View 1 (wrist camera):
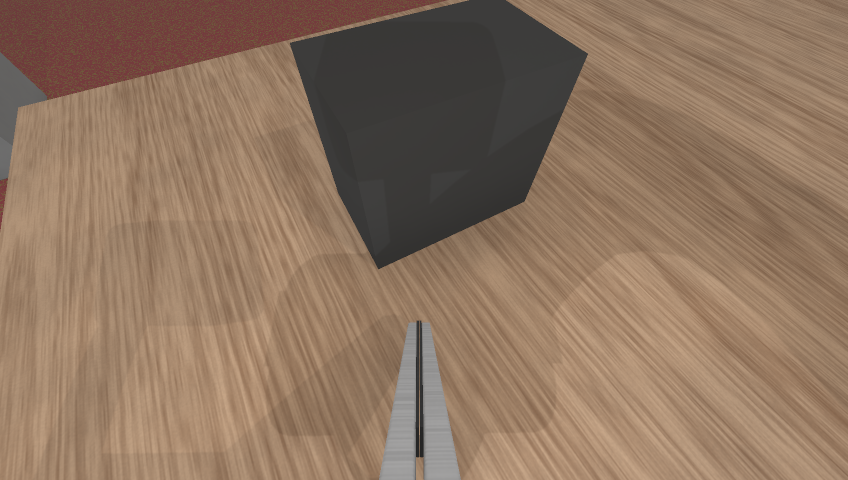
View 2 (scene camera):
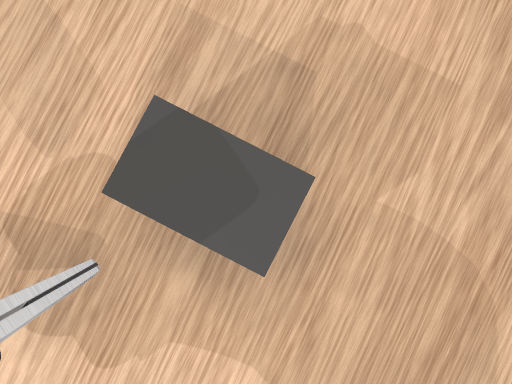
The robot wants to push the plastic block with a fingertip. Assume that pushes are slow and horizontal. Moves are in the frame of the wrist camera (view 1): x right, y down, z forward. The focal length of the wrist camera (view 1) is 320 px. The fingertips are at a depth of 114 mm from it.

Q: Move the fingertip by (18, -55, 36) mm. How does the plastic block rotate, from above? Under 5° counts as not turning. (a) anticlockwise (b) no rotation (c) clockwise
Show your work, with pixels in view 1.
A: The push goes from (419, 332) to (459, 192).
In view 1, it goes mostly up.
The center of mass is at (433, 140). Projected to the push's height, it's at (431, 183).
The push's line passes right of the center of mass.
Pushing up, right of the center of mass, turns it counterclockwise.
Answer: a

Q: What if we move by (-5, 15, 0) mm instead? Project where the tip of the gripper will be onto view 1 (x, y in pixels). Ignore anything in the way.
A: (403, 374)

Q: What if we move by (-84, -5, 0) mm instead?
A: (183, 317)

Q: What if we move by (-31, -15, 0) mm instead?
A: (331, 289)

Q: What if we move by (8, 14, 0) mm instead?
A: (441, 372)

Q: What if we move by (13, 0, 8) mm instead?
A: (454, 326)

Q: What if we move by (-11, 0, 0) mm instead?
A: (388, 332)
